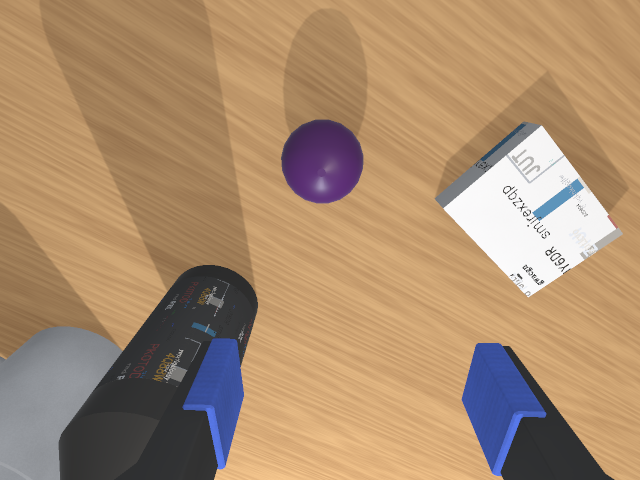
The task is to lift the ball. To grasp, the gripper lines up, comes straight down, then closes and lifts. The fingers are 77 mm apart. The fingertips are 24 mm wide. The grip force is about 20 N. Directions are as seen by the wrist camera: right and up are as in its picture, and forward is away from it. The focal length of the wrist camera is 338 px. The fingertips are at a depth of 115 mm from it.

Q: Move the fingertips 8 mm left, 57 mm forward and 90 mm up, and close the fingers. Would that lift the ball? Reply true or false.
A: true

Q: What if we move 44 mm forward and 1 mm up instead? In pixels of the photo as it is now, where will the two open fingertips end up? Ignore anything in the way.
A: [262, 330] and [426, 332]

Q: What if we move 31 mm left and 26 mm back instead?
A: [102, 405] and [393, 411]

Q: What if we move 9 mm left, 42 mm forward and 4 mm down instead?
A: [242, 341] and [408, 344]

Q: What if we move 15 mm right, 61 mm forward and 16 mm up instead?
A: [296, 293] and [444, 296]

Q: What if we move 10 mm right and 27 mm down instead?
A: [271, 447] and [497, 452]

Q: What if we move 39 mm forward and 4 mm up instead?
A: [261, 327] and [429, 330]

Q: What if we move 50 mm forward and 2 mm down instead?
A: [264, 333] and [422, 335]

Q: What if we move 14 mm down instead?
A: [241, 408] and [467, 412]
